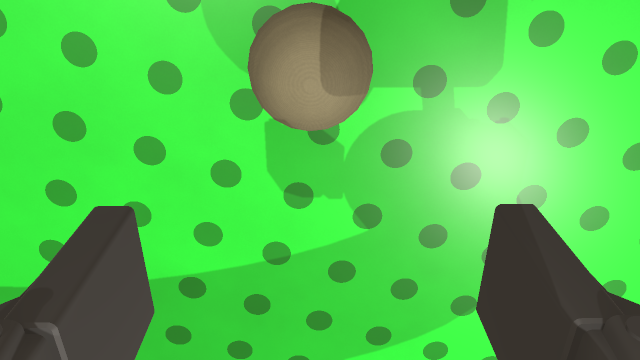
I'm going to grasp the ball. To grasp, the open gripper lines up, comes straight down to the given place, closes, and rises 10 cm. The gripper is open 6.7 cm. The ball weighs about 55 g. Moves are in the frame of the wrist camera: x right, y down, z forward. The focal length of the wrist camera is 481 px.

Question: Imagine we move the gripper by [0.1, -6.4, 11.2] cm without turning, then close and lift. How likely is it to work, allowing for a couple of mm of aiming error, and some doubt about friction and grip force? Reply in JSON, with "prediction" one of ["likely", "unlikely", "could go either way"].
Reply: {"prediction": "could go either way"}
